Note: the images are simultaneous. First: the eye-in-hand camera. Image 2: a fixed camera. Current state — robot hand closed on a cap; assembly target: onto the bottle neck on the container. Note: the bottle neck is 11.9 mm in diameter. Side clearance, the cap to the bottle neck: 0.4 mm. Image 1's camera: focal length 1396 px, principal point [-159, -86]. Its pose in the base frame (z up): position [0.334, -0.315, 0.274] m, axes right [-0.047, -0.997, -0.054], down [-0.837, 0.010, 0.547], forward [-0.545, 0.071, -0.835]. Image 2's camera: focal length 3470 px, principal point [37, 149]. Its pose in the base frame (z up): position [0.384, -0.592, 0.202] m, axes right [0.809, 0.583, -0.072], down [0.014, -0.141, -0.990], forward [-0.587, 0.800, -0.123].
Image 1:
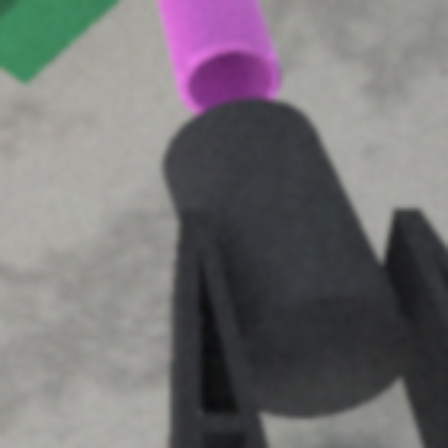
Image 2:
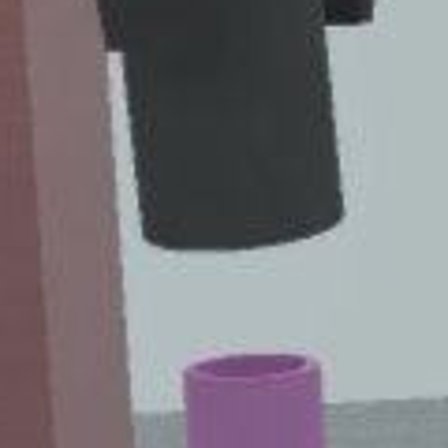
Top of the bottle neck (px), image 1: [229, 84]
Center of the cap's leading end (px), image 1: [239, 156]
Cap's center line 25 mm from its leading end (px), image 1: [312, 336]
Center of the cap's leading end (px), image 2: [243, 227]
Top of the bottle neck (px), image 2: [251, 365]
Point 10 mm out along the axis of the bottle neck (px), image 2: [243, 249]
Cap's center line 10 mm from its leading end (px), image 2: [230, 112]
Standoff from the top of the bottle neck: 11.7 mm
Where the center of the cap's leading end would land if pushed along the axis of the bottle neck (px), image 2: [252, 363]
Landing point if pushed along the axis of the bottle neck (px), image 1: [221, 87]
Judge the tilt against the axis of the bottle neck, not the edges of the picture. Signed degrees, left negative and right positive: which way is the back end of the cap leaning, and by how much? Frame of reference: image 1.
+5.0°
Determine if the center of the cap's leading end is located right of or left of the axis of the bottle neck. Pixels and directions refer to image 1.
Left
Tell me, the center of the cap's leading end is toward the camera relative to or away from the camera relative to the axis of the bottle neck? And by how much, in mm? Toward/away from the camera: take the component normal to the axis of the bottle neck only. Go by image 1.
Away, 0.2 mm
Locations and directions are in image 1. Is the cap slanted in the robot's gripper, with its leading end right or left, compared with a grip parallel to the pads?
Left
